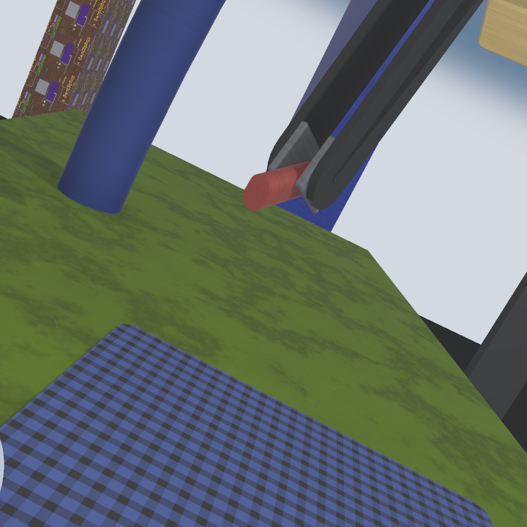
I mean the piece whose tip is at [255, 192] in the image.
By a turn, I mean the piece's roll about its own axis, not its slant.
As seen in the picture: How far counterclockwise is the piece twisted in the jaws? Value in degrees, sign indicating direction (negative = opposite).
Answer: -15.0
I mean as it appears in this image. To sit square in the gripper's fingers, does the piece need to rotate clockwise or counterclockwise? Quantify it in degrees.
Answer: 15.0° counterclockwise
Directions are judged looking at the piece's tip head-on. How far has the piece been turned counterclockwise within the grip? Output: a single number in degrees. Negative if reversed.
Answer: -15.0
